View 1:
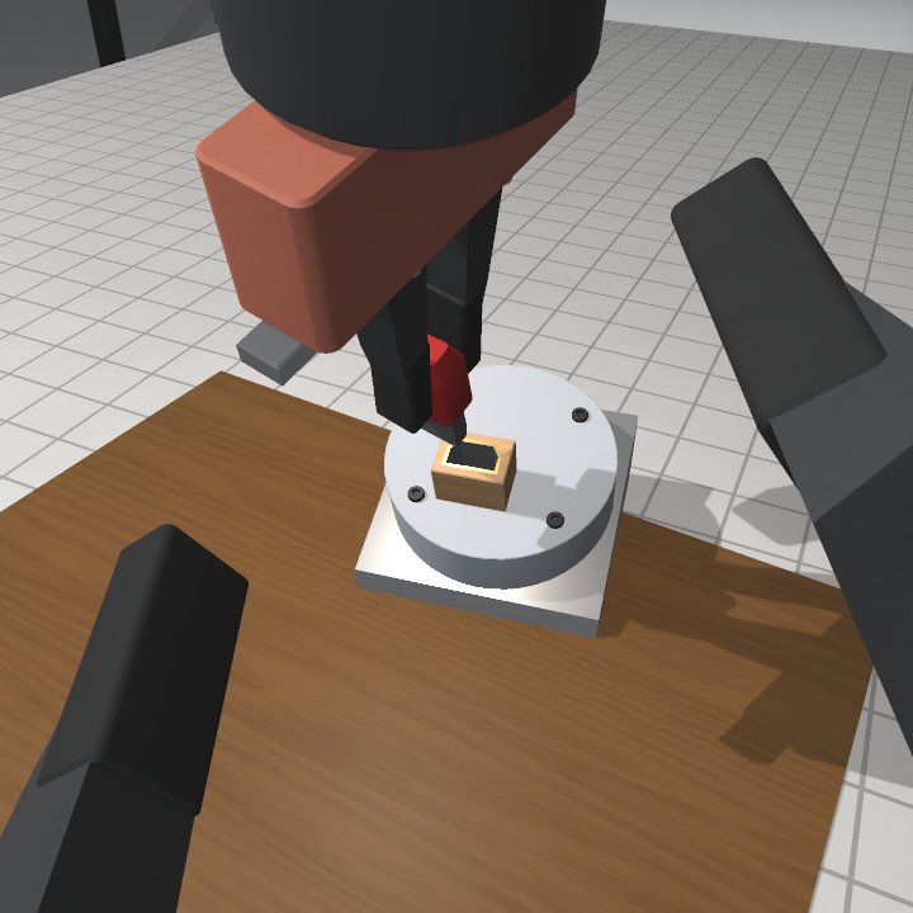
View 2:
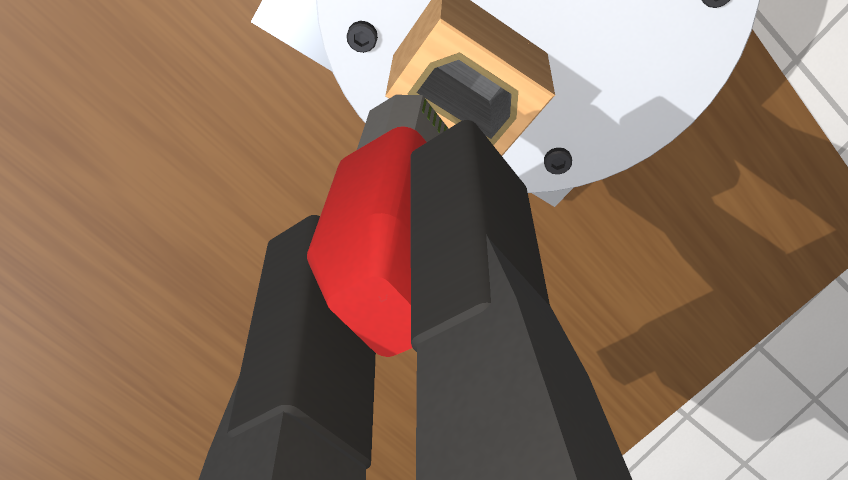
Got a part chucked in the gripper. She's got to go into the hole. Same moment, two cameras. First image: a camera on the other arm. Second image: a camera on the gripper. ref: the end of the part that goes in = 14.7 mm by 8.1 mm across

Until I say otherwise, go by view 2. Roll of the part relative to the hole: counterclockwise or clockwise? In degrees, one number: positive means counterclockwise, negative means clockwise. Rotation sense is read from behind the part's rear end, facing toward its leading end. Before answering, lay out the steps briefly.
Across its leading end, its midline runs from [391, 96] to [449, 168]
Matched to the hole, that would run from [379, 107] to [461, 158]
So it's rolled about 20° clockwise
Answer: -20
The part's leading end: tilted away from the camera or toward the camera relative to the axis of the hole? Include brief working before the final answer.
If it were straight, the part would be seen about 30° from end-on
It's seen about 32° from end-on
Its rear end leans 32 - 30 = 2° away from the camera, so its leading end points toward the camera
Answer: toward
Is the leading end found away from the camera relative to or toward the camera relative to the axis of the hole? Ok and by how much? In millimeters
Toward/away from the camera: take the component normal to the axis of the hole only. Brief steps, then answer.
View 2: leading end at [421, 133], hole at [469, 96]
View 1: leading end at [444, 427], hole at [473, 455]
Let g be the gap along the axis, d the offset away from view 2's camera, and s the offset to the right in view 2
s ≈ -7.2 mm
In view 2 it looks 5.3 mm out along the axis: 0.46 g + 0.89 d + 0.05 s = 5.3
In view 1 it looks 9.2 mm out along the axis: 0.56 g - 0.81 d + 0.17 s = 9.2
Solving: g = 15.9 mm, d = -1.9 mm
Answer: toward, 1.9 mm
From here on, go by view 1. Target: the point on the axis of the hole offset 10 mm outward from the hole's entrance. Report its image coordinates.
[471, 436]
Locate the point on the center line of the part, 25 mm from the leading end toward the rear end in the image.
[432, 377]
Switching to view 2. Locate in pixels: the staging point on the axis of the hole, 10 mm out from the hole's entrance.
[469, 126]
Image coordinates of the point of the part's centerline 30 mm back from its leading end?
[392, 267]
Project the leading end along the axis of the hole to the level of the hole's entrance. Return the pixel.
[426, 84]
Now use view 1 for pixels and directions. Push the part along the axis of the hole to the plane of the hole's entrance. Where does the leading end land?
[449, 457]
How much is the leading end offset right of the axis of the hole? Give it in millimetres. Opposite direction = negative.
-7.4
